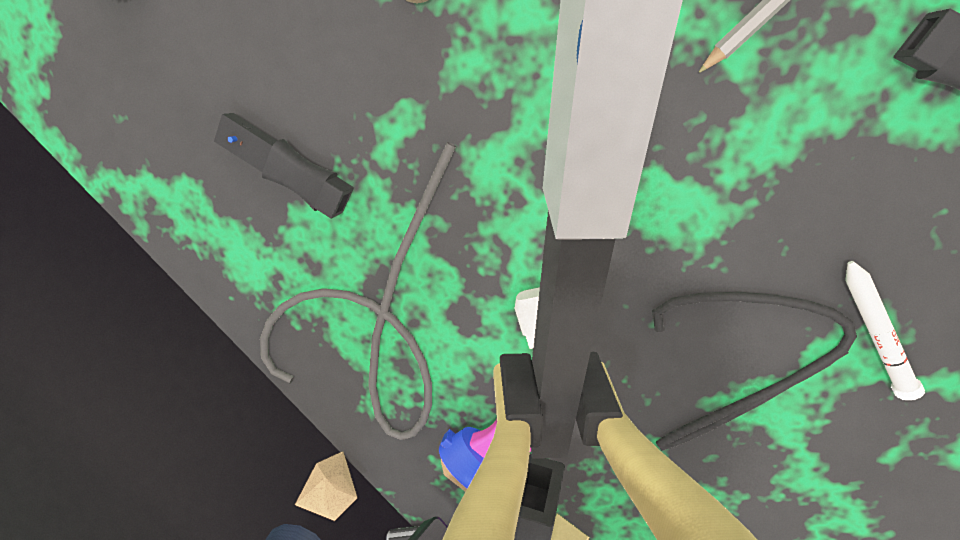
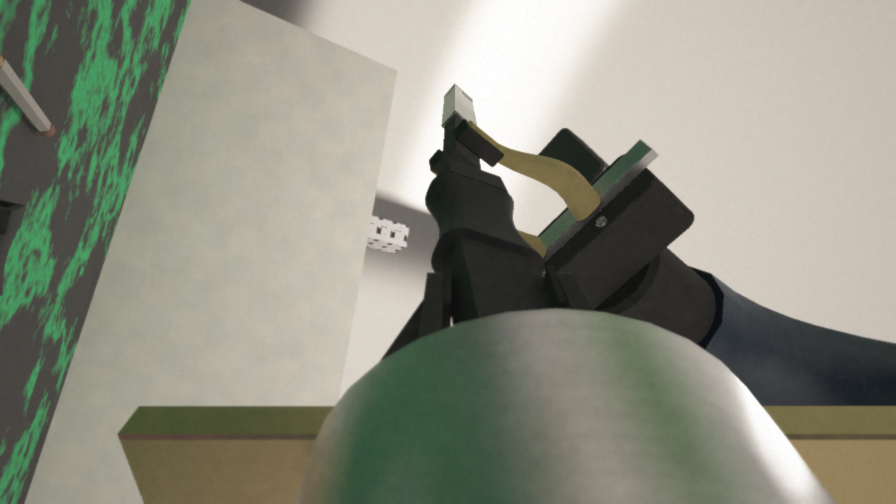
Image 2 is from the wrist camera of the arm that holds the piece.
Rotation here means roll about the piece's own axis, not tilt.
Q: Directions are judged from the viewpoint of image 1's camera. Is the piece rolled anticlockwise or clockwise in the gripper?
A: Anticlockwise

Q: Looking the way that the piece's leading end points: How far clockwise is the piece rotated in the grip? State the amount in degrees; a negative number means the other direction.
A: 21

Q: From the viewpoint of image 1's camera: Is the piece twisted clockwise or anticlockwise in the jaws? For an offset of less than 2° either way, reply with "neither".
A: Anticlockwise

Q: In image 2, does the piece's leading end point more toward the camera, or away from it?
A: Away

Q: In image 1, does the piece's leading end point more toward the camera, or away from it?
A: Toward

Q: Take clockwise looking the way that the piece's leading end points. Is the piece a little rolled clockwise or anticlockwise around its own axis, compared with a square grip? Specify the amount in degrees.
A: 21° clockwise
